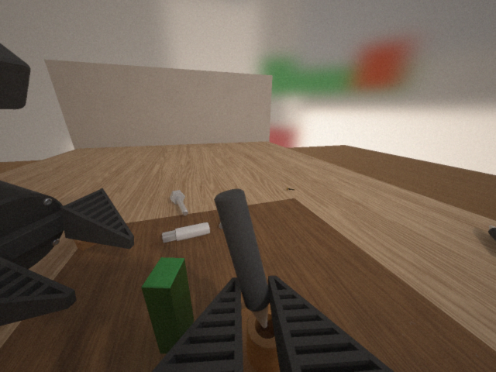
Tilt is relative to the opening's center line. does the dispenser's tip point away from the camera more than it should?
no
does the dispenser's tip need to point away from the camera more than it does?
yes
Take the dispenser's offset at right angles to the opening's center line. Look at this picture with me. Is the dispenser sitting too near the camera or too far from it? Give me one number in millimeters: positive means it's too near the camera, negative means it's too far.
+4.2 mm
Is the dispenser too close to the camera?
Yes.
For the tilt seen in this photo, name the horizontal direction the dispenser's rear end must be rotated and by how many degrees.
Right, 15°
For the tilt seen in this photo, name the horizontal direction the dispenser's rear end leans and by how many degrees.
Left, 15°
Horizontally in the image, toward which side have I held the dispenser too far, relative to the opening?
The left.
